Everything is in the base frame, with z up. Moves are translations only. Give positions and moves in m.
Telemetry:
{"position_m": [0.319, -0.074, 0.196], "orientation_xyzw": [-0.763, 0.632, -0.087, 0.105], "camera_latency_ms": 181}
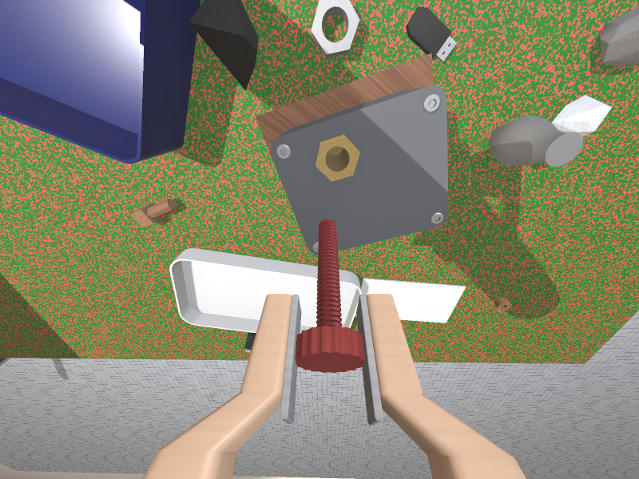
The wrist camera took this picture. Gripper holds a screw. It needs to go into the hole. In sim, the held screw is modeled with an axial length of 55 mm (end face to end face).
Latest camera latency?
181 ms
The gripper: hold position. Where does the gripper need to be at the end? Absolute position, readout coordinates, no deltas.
[0.319, -0.074, 0.196]
